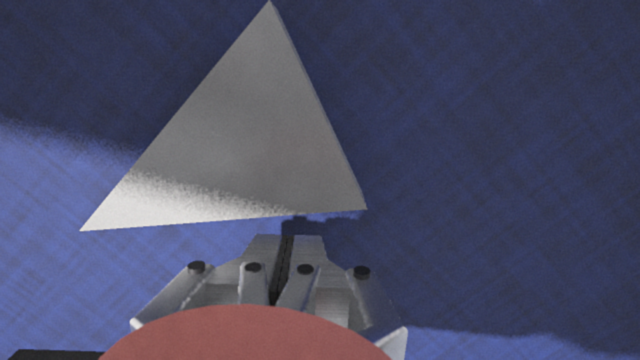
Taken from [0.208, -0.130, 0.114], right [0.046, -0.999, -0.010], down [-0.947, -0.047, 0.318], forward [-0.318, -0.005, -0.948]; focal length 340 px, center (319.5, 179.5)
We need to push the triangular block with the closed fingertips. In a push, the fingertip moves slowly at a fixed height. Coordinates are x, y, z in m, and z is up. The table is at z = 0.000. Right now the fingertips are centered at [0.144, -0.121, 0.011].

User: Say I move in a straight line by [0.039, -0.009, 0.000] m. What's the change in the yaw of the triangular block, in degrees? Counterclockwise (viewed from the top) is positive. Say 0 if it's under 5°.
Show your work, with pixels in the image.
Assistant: The push goes from [288, 261] to [317, 154].
In the image, it goes mostly up.
The center of mass is at [241, 150].
The push's line passes right of the center of mass.
Pushing up, right of the center of mass, turns it counterclockwise.
Answer: 31
